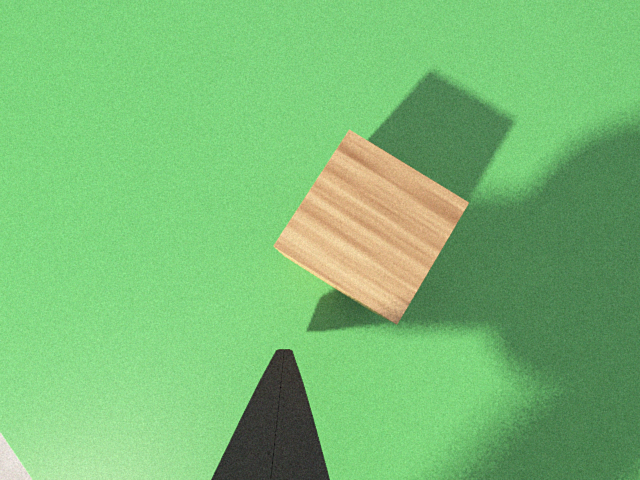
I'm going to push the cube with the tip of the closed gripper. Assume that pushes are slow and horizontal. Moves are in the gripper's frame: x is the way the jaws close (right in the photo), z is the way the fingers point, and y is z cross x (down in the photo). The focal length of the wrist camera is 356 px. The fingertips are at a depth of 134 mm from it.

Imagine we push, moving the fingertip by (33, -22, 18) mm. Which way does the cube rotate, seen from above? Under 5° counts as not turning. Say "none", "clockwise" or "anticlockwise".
anticlockwise

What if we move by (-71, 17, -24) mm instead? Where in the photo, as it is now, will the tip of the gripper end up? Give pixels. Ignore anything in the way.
(72, 443)
